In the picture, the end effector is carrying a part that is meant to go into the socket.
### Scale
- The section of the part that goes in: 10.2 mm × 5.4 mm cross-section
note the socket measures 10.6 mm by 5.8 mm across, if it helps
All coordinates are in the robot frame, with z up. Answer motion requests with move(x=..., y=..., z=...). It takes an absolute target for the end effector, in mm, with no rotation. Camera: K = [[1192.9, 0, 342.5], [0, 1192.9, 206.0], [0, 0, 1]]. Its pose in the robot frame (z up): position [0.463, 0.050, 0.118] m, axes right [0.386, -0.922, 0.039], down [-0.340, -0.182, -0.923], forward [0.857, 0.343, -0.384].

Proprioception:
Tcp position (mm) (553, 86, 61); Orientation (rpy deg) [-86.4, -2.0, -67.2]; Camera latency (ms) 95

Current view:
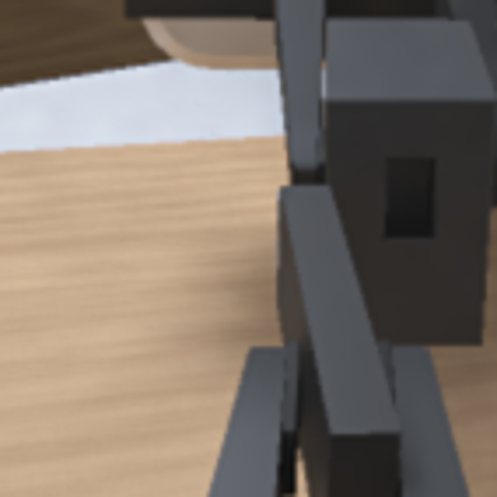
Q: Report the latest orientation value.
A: [-86.4, -2.0, -67.2]

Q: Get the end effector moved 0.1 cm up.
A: move(x=553, y=86, z=62)

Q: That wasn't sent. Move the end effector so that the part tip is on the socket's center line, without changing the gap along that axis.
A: move(x=558, y=73, z=61)
